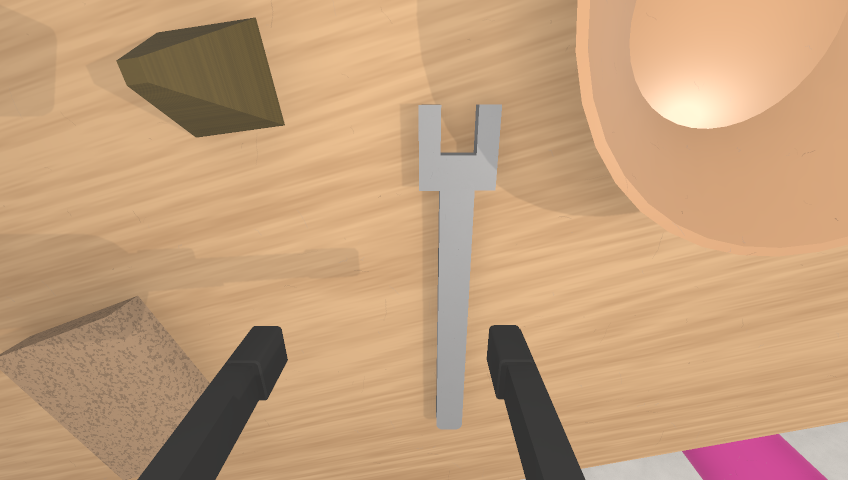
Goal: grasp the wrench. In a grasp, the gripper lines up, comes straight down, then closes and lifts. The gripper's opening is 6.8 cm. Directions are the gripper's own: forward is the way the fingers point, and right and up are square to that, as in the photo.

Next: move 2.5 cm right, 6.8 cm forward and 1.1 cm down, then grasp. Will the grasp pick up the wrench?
Yes.

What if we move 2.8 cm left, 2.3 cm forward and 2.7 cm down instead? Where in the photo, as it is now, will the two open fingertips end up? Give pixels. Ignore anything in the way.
[250, 358] and [408, 358]

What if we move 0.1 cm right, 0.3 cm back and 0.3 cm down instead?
[285, 357] and [490, 357]
